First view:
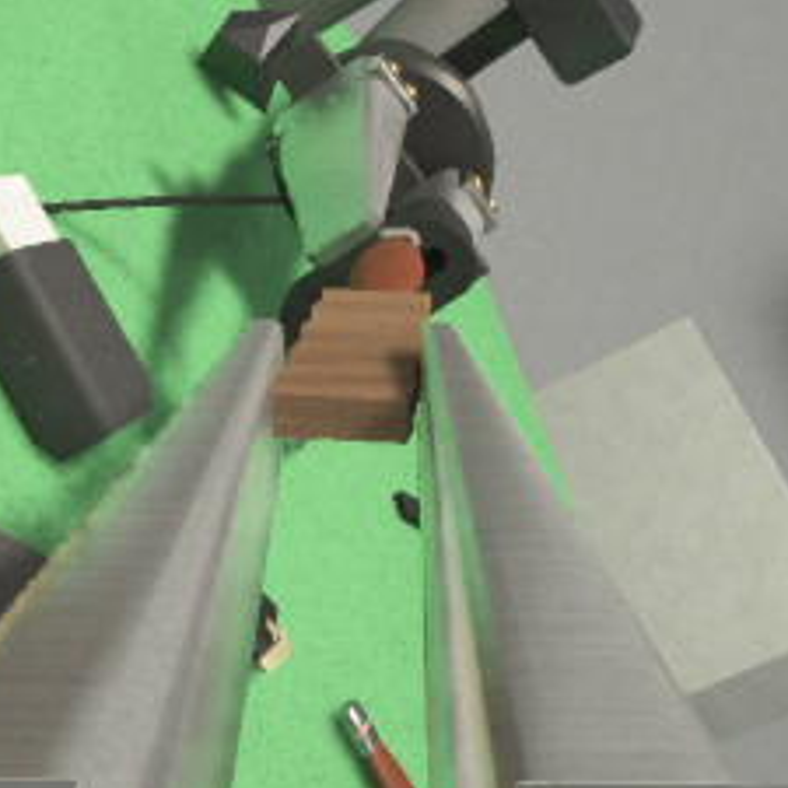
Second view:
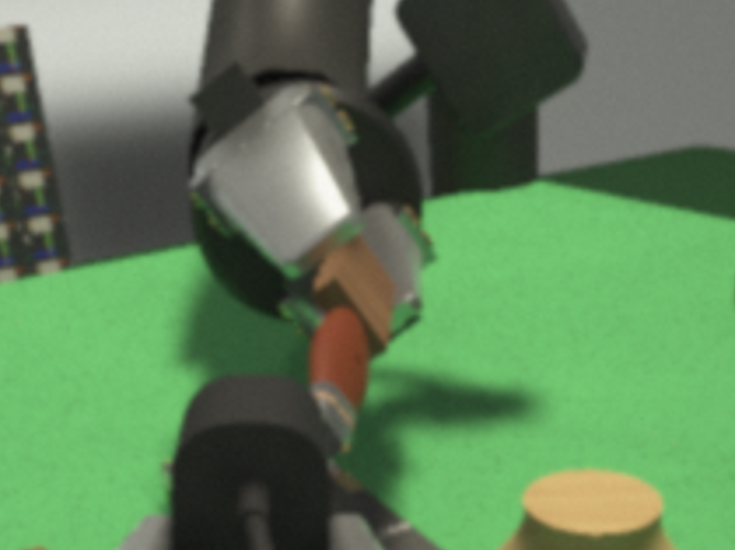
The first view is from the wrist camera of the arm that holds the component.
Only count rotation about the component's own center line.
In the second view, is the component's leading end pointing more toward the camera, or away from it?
toward
